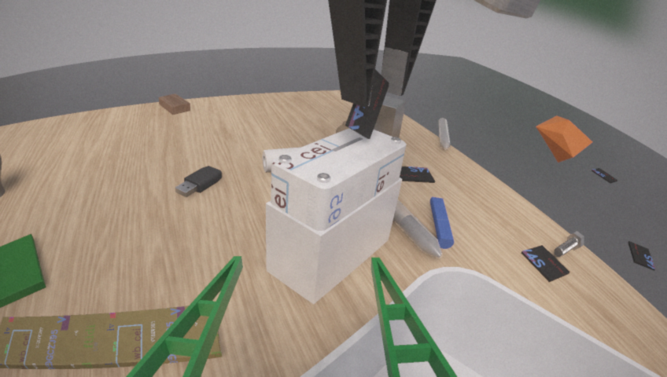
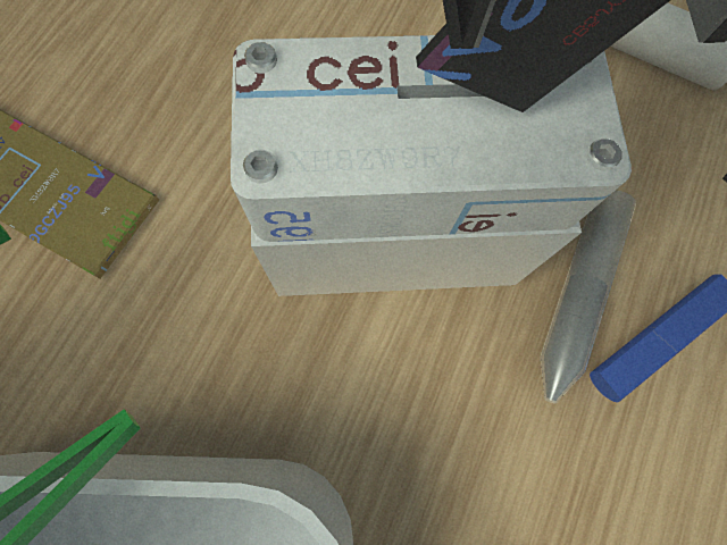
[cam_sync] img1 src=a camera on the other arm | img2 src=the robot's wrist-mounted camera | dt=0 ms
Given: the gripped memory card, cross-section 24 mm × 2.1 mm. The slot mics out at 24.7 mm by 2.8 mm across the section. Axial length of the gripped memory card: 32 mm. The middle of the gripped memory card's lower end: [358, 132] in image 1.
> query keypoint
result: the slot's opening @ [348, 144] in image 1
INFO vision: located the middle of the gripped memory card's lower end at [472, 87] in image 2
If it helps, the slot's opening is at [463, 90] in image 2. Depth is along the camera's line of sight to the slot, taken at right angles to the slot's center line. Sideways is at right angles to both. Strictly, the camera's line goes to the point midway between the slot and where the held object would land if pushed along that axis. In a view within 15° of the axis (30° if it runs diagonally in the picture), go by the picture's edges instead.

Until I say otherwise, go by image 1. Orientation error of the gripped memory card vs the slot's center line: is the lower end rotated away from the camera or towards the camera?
towards
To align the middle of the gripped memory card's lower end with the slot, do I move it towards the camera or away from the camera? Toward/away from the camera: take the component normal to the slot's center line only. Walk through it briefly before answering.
Image 1: lower end at [358, 132], slot at [348, 144]
Image 2: lower end at [472, 87], slot at [463, 90]
Let g be the gap along the axis, d the offset away from image 1's camera, and s the offset to the right in image 1
s ≈ 4.2 mm
In image 1 it looks 6.1 mm out along the axis: 0.91 g + 0.4 d = 6.1
In image 2 it looks 1.3 mm across the axis (right is positive): 0.57 d + 0.82 s = 1.3
Solving: g = 8.4 mm, d = -3.8 mm
So: away
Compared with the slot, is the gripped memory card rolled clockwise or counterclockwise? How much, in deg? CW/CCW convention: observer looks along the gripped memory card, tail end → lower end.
0 degrees
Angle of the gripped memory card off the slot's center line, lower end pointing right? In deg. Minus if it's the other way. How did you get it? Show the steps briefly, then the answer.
Lower end at [358, 132]
30 mm back along its center line: [377, 77]
If it were straight, that would be at [366, 74]
The difference has a component of 12.9 px right
At about 2.08 px/mm, that's 12.9 / 2.08 = 6.2 mm
Its tail end leans asin(6.2 / 30) = 12° that way, so its lower end points left
So: -12
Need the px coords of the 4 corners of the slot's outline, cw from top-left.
[330, 149], [359, 137], [363, 138], [335, 151]
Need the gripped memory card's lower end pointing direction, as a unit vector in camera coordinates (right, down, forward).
[-0.34, 0.94, 0.05]
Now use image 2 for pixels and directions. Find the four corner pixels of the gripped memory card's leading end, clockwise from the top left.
[414, 57], [519, 103], [522, 113], [416, 68]
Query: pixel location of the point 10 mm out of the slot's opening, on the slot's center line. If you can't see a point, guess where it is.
[476, 52]
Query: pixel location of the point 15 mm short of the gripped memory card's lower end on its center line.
[544, 22]
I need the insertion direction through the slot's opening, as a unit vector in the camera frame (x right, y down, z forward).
[-0.03, 0.28, 0.96]
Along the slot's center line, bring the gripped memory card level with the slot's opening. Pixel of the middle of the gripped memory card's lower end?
[461, 116]
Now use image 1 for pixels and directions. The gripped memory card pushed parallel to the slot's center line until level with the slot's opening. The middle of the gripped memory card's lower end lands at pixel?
[355, 148]
